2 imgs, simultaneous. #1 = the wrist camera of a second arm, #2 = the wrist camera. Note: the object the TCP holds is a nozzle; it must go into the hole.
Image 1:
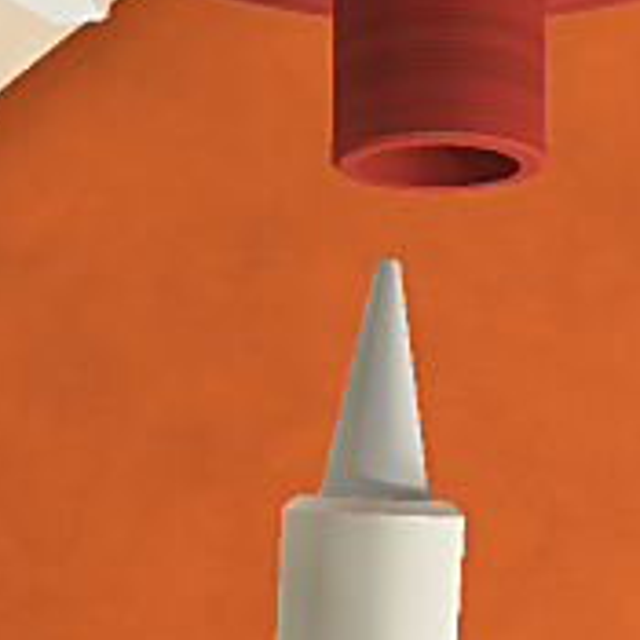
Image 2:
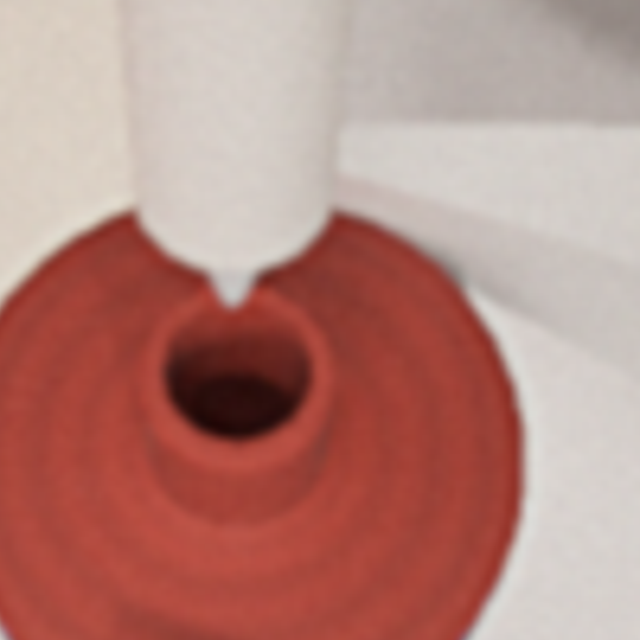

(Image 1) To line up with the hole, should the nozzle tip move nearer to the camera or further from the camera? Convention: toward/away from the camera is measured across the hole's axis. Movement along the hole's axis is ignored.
nearer

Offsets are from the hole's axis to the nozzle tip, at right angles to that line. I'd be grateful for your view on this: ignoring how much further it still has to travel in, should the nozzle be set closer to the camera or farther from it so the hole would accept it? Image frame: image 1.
closer

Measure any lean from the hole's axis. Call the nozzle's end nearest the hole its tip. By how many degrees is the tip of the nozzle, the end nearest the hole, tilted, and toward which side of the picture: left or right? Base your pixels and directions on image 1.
3.5° to the right

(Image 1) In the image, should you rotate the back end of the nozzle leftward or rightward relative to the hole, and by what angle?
Rightward, 3.5°

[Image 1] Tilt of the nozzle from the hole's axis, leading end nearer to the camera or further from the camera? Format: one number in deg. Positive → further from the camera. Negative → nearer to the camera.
-0.8
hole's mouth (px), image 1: [438, 167]
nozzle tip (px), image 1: [388, 261]
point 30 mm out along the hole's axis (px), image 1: [438, 576]
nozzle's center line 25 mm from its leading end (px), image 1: [368, 600]
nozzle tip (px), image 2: [232, 294]
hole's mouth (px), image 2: [237, 371]
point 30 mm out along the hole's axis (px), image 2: [238, 223]
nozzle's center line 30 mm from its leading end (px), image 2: [234, 97]
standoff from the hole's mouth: 6.9 mm
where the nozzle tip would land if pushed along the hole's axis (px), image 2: [232, 325]
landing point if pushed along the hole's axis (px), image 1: [388, 172]

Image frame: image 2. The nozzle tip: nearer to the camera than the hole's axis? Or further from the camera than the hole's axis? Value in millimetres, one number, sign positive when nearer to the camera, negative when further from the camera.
-3.8

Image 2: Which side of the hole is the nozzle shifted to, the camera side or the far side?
The far side, 3.8 mm.

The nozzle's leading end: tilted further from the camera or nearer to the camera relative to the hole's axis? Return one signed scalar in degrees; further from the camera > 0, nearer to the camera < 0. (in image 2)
-3.6

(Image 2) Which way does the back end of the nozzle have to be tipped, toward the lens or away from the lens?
Toward the lens
